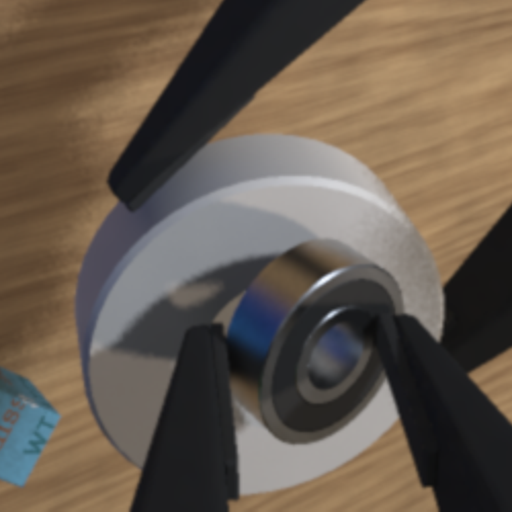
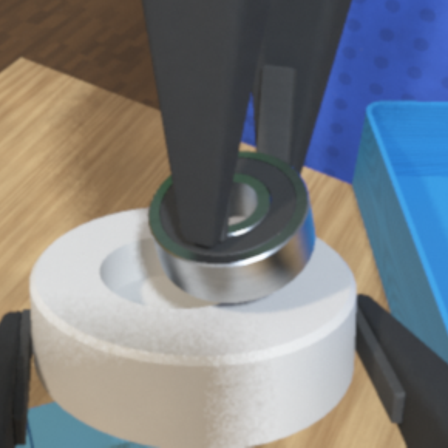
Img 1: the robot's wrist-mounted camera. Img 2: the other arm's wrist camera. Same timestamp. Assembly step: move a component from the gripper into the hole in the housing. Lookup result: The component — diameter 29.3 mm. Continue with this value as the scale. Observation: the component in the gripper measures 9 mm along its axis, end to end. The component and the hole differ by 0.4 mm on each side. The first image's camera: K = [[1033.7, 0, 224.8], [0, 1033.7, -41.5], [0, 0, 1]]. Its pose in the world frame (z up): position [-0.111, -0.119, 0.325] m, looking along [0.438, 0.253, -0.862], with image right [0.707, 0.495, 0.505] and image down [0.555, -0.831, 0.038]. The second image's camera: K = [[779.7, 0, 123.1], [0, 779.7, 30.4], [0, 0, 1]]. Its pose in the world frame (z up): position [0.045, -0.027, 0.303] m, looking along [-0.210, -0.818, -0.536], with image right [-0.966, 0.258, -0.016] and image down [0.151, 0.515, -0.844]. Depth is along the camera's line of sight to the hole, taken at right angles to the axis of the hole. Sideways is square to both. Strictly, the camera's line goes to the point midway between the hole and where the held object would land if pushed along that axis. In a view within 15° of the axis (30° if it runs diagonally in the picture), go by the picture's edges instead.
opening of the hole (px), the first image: (285, 353)
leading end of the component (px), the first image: (298, 325)
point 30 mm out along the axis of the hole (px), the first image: (341, 490)
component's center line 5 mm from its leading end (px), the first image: (318, 341)
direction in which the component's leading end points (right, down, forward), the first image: [-0.59, -0.23, 0.78]
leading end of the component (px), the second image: (235, 238)
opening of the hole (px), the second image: (176, 269)
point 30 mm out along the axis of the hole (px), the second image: (174, 121)
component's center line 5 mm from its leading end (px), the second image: (230, 219)
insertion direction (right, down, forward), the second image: [0.02, 0.99, 0.17]
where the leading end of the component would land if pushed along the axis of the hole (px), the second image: (234, 284)
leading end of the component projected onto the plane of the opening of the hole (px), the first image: (282, 290)
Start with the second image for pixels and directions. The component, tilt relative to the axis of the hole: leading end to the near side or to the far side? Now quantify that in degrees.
far side, 21°
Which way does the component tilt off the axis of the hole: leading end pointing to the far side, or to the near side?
far side
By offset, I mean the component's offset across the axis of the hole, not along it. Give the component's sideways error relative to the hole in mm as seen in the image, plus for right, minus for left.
+11.2 mm
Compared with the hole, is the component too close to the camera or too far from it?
Too close
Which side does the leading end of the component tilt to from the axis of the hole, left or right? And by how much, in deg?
right, 11°
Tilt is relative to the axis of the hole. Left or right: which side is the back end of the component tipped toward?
Left
